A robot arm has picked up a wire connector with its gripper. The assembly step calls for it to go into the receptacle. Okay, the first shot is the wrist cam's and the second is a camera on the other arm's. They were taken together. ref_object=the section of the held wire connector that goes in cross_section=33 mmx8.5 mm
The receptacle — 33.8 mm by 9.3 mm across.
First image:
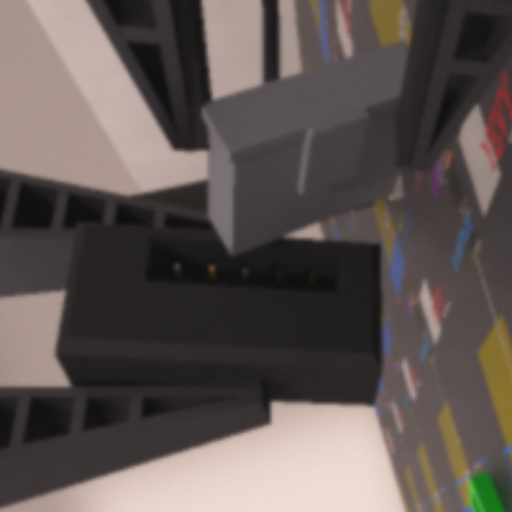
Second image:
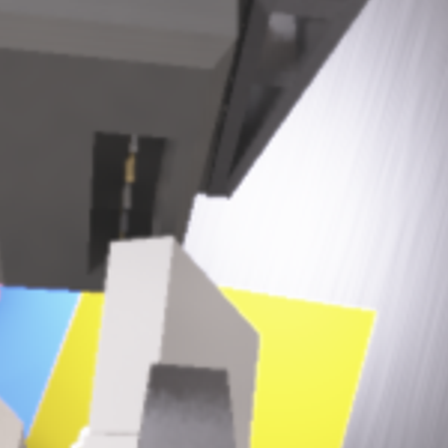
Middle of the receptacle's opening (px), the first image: (244, 265)
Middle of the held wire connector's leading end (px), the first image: (303, 206)
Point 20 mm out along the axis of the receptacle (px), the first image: (239, 185)
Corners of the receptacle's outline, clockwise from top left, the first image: (150, 237), (339, 250), (339, 292), (144, 280)
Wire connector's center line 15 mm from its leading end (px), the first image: (313, 149)
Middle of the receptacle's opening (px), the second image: (126, 216)
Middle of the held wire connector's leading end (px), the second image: (194, 291)
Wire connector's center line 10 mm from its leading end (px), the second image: (187, 361)
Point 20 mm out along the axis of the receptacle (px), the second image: (122, 365)
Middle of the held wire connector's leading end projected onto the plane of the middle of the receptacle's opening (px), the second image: (195, 260)
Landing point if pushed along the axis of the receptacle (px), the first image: (303, 223)
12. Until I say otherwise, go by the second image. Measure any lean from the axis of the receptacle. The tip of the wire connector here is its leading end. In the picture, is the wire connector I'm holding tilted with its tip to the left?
No
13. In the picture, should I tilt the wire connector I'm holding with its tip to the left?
Yes
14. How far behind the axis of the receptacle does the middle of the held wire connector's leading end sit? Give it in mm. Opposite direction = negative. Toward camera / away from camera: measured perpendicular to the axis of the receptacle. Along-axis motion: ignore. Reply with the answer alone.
11.0
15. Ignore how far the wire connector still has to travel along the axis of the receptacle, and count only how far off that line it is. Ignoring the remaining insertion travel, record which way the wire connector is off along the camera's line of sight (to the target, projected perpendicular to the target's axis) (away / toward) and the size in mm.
Away, 11.0 mm
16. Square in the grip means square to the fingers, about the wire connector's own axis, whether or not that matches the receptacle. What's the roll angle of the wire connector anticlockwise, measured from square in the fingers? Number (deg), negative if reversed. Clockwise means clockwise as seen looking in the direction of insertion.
31
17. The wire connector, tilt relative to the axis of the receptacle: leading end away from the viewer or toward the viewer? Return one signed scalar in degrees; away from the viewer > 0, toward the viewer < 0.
-4
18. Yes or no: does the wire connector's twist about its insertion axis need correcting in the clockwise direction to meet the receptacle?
Yes
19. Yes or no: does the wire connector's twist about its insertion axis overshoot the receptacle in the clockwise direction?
No
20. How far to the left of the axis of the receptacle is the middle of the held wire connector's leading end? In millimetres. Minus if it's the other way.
-9.3
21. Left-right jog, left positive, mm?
9.3 mm
